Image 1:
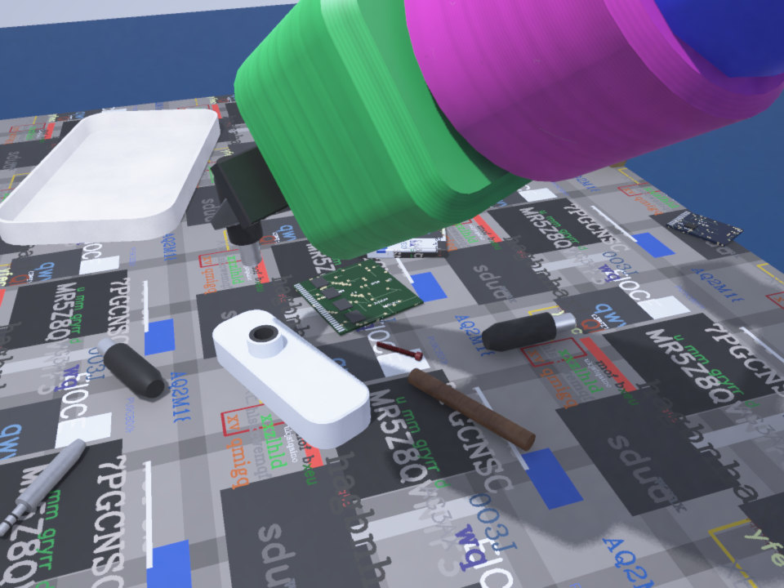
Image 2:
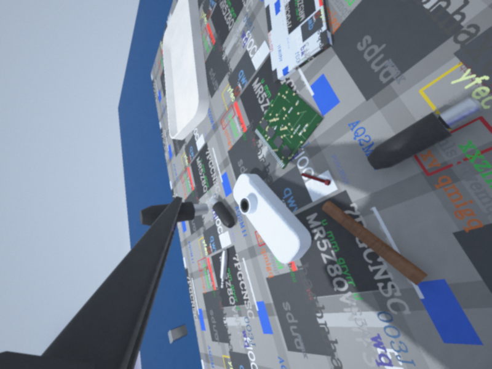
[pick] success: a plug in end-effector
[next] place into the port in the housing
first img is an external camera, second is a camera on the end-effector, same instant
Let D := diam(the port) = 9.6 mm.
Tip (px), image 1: (252, 262)
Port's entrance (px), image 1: (263, 333)
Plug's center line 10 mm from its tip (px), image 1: (248, 244)
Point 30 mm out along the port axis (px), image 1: (255, 280)
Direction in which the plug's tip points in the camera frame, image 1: [0.08, 0.80, 0.60]
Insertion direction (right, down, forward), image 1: [0.02, 0.83, 0.55]
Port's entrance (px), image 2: (244, 205)
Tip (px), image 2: (207, 208)
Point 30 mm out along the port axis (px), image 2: (217, 207)
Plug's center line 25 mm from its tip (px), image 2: (177, 212)
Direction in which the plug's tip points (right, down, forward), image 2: [0.80, -0.06, 0.59]
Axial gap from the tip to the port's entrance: 39.6 mm
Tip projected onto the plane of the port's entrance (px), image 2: (244, 205)
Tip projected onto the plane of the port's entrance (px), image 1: (263, 333)

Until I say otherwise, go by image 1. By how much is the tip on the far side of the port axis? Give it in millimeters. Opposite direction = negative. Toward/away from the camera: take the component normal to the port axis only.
-0.1
